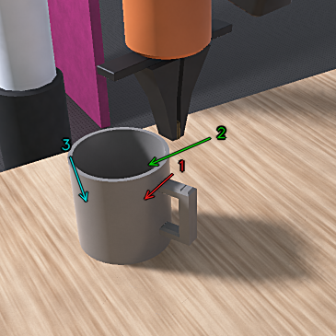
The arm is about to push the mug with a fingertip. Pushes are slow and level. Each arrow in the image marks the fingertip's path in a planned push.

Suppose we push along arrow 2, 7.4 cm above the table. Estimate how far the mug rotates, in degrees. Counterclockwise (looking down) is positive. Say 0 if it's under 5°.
-10

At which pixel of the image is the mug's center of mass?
(128, 203)

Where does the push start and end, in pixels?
From (209, 138) to (149, 164)
